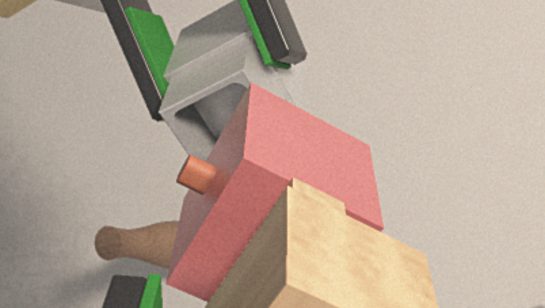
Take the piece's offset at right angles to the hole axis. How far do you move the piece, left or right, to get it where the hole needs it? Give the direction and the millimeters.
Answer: 11.5 mm left
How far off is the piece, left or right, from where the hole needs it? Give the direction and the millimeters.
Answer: 11.5 mm right
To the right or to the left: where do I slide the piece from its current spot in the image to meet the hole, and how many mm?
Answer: To the left, 11.5 mm
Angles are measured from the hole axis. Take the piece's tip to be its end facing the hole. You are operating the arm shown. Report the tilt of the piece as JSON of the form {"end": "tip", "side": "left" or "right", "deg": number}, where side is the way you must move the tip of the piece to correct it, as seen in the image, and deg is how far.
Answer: {"end": "tip", "side": "right", "deg": 2}
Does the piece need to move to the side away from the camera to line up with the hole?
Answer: Yes
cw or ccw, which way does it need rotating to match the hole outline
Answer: cw
